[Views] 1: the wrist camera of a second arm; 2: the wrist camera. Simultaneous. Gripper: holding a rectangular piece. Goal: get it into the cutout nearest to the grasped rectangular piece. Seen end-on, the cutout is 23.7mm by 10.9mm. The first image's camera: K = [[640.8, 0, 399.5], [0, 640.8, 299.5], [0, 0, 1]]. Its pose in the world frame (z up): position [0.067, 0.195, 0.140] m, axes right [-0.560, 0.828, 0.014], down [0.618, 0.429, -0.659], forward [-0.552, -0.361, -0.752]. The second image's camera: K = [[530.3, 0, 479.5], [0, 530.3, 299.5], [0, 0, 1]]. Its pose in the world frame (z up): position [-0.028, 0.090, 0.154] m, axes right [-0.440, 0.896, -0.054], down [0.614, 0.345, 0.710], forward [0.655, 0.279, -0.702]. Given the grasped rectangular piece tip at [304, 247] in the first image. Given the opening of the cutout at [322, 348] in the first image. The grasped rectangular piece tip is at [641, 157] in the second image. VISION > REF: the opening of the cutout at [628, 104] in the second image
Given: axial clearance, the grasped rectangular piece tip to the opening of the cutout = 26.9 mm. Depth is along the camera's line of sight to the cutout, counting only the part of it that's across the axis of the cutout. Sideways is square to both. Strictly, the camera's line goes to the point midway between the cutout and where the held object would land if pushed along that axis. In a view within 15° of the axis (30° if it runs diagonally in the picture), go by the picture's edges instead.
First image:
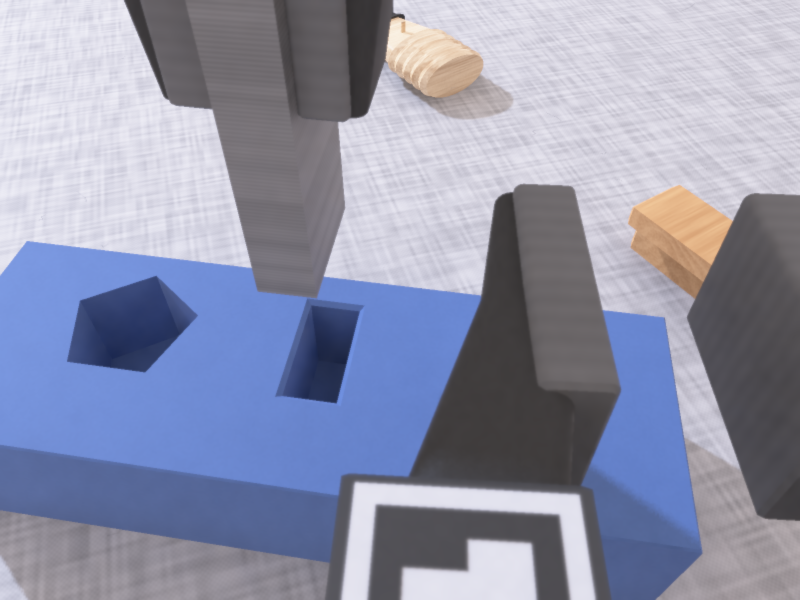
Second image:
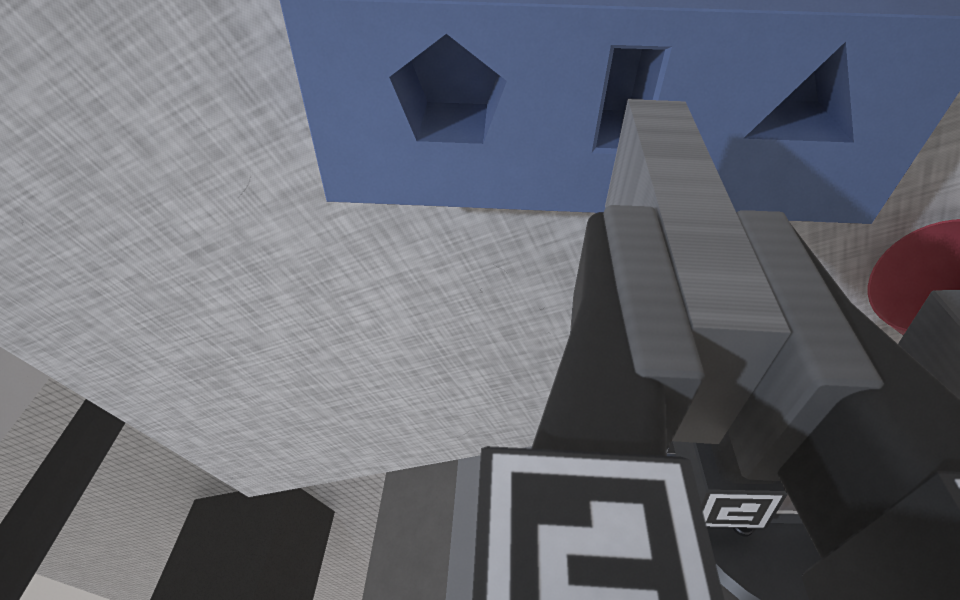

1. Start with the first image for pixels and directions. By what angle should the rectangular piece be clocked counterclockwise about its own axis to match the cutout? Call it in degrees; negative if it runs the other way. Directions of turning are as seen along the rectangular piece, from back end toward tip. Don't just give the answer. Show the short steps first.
Across its tip, its midline runs from [276, 244] to [332, 250]
Matched to the cutout, that would run from [276, 244] to [332, 250]
So it's rolled about 0°
=> 0
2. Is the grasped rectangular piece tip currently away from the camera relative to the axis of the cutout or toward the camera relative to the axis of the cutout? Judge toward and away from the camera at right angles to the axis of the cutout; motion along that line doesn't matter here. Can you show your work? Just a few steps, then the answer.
The first image: tip at [304, 247], cutout at [322, 348]
The second image: tip at [641, 157], cutout at [628, 104]
Let g be the gap along the axis, d the offset away from the first image's camera, and s the offset to the right in the first image
s ≈ -1.0 mm
In the first image it looks 18.1 mm out along the axis: 0.61 g + 0.8 d = 18.1
In the second image it looks 10.3 mm out along the axis: 0.46 g - 0.88 d + 0.13 s = 10.3
Solving: g = 26.8 mm, d = 2.2 mm
=> Away
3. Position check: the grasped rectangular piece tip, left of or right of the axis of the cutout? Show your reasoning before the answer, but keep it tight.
Tip at [304, 247], cutout at [322, 348]
Gap along the axis ≈ 26.9 mm
Pushed straight in, it lands at [316, 340]
Its miss has a component of 4.8 px left
Scale that way ≈ 4.88 px/mm
Offset = 4.8 / 4.88 = 1.0 mm
=> Left
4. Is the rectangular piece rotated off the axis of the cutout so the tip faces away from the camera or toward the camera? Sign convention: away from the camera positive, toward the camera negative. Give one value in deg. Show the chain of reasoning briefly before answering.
If it were straight, the rectangular piece would be seen about 46° from end-on
It's seen about 47° from end-on
Its back end leans 47 - 46 = 1° away from the camera, so its tip points toward the camera
=> -1
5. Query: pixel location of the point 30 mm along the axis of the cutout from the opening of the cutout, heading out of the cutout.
[309, 242]
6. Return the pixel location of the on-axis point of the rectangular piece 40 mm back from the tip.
[269, 23]
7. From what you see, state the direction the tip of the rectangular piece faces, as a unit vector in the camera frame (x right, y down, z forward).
[0.00, 0.66, 0.75]
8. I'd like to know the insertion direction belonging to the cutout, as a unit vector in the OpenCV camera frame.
[-0.01, 0.66, 0.75]
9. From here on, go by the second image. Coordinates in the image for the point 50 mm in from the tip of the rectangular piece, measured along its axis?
[699, 364]
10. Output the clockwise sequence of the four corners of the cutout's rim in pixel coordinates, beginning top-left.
[614, 49], [666, 51], [640, 151], [596, 149]
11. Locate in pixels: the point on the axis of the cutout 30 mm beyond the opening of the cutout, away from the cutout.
[651, 174]
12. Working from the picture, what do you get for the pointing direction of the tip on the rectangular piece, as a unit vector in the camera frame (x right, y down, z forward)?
[0.07, -0.71, 0.70]
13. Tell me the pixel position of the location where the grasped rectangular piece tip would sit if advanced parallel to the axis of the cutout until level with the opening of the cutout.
[623, 96]
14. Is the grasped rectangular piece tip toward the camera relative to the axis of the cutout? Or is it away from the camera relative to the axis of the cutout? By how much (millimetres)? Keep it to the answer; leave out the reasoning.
Toward, 2.3 mm
